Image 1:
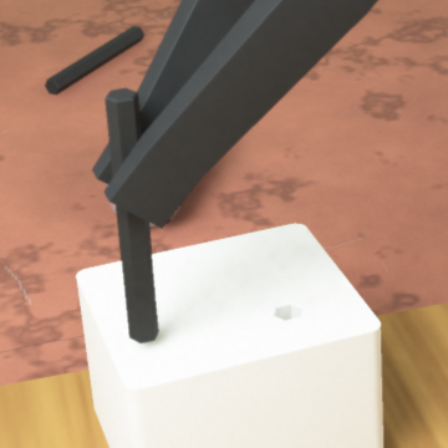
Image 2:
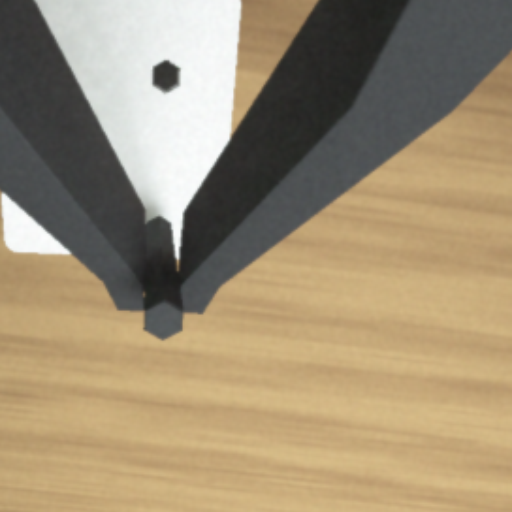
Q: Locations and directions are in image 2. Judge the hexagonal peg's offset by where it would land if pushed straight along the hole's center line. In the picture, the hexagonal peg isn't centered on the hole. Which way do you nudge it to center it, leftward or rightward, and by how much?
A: Rightward, 2 mm
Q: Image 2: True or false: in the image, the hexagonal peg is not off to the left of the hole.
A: False
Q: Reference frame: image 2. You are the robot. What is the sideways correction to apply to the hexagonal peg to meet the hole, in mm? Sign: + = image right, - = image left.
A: +2 mm
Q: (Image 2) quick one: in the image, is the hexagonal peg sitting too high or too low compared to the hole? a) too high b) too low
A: b
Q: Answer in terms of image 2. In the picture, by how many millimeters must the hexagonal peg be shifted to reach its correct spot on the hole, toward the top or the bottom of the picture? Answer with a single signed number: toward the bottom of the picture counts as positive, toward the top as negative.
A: -41 mm
